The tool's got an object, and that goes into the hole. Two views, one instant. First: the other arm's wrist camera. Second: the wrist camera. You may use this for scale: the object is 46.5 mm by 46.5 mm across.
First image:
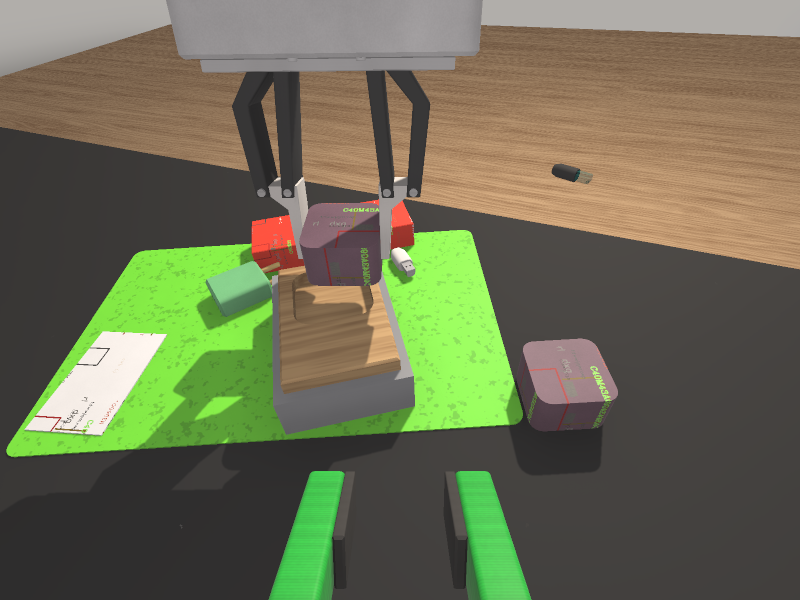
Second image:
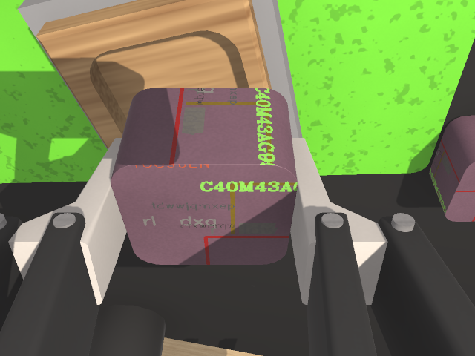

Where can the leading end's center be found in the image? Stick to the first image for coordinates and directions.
(347, 261)
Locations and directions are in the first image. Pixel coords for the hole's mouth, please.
(331, 292)
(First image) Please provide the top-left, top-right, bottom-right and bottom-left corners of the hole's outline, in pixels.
(291, 274), (363, 262), (376, 311), (294, 327)
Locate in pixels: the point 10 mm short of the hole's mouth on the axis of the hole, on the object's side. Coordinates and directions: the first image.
(329, 281)
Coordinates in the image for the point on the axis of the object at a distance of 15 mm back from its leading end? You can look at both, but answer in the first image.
(344, 243)
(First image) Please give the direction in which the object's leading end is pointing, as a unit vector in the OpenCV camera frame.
[0.02, 0.70, 0.71]
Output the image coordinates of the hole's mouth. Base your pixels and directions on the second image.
(179, 106)
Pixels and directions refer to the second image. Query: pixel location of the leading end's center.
(211, 146)
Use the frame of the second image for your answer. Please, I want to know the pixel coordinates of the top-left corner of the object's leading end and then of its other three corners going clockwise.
(125, 87), (290, 87), (278, 192), (150, 192)
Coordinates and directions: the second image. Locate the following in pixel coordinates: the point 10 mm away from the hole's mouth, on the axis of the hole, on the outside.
(175, 124)
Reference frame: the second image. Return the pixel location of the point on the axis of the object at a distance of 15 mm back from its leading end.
(209, 181)
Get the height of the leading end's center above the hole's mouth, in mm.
24.3
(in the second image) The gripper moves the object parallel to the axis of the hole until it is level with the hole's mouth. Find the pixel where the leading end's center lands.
(216, 100)
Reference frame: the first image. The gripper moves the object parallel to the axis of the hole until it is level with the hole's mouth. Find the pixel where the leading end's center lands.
(351, 289)
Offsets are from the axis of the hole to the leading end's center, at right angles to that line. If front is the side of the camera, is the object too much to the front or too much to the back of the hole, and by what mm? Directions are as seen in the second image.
Too much to the front, 5.4 mm.
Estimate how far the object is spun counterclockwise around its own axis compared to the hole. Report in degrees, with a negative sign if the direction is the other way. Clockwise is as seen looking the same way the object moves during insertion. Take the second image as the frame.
-14.1
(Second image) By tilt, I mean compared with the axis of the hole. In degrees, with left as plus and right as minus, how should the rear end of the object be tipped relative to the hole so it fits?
+2.0°
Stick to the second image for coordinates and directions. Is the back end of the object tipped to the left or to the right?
right
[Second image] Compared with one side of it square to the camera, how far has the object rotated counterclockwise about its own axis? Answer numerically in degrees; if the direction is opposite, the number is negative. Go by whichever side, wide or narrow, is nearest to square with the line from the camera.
+4.9
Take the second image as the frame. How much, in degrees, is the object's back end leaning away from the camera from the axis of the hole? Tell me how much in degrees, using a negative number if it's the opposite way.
+1.3
